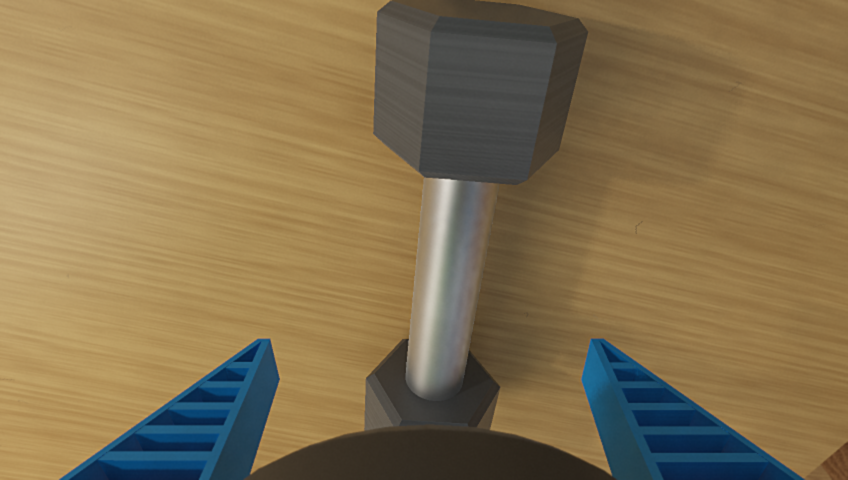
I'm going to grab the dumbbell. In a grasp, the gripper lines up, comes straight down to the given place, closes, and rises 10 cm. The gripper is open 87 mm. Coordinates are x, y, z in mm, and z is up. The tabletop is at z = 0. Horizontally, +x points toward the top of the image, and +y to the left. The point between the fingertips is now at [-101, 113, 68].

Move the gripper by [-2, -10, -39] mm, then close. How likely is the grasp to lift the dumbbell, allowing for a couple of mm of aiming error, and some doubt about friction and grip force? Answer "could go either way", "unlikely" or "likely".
could go either way

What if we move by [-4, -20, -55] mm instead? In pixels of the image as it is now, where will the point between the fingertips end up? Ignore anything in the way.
[483, 261]

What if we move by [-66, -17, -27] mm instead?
[470, 427]

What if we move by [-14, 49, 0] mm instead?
[264, 392]

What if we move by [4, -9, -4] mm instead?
[462, 338]

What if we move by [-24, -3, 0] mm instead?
[439, 415]

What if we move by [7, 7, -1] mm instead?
[405, 338]
